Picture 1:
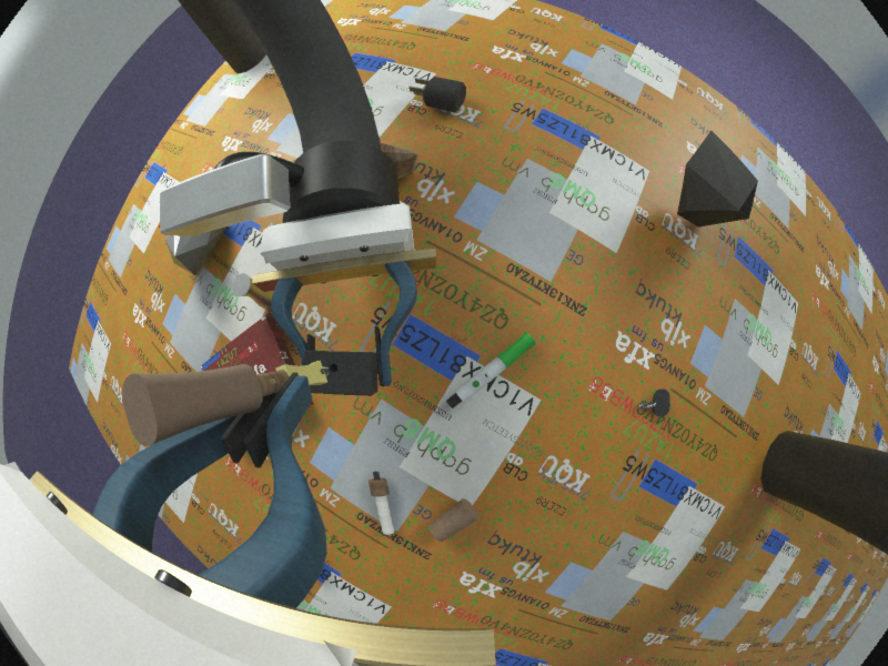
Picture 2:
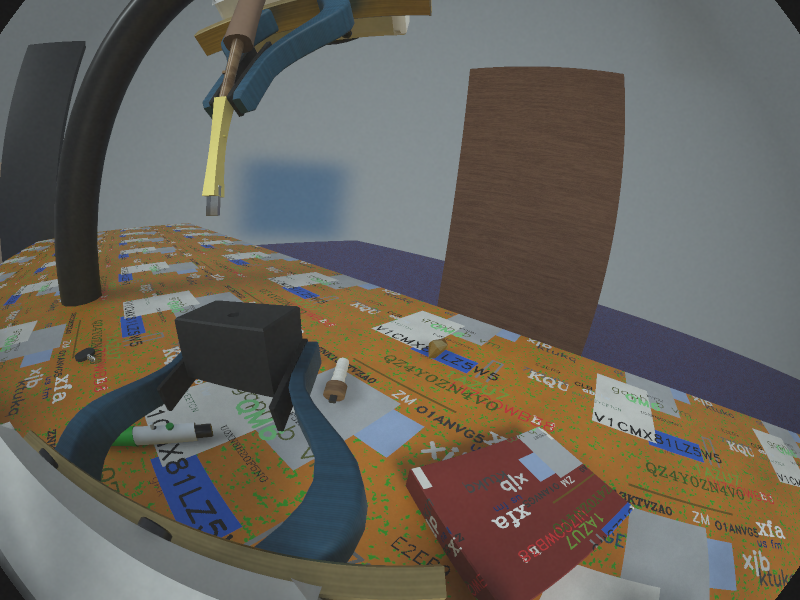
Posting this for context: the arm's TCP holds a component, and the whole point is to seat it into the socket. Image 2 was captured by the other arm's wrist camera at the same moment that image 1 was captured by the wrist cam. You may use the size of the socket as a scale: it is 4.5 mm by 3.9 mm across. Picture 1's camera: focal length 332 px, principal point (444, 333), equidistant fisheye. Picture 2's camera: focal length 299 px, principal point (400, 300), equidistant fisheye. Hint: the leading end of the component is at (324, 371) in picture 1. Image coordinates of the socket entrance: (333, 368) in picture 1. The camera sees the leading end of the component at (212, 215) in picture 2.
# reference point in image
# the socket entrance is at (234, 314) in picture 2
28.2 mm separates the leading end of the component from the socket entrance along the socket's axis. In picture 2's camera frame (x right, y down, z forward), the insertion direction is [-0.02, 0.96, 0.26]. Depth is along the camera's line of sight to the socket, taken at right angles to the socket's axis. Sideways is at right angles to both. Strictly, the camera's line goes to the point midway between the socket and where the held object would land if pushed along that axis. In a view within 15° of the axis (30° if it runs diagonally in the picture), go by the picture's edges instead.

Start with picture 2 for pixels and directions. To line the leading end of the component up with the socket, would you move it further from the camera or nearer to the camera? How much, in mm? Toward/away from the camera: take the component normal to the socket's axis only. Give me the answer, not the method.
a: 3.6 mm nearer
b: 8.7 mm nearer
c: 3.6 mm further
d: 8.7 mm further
a

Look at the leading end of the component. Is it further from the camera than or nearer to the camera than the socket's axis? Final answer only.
further

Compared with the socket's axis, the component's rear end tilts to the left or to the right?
right

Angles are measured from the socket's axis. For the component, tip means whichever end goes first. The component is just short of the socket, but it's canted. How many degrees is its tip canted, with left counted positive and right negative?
+3°

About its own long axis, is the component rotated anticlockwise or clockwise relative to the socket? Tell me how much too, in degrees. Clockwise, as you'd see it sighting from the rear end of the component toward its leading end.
Hard to tell from this view: somewhere between 10 deg anticlockwise and 41 deg anticlockwise. I'd look again from closer, or from another side.
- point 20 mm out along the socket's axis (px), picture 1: (319, 369)
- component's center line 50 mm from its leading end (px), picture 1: (256, 386)
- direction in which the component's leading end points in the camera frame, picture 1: [0.02, 0.03, 1.00]
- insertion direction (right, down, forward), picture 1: [-0.02, 0.06, 1.00]
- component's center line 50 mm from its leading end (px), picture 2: (235, 56)
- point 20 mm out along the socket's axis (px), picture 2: (227, 244)
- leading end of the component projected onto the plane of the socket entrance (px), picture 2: (221, 313)
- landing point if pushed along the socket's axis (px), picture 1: (344, 368)

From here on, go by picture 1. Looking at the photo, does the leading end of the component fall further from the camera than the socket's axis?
no

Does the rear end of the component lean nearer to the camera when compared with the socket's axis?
no

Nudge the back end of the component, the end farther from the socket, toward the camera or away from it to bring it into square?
Toward the camera
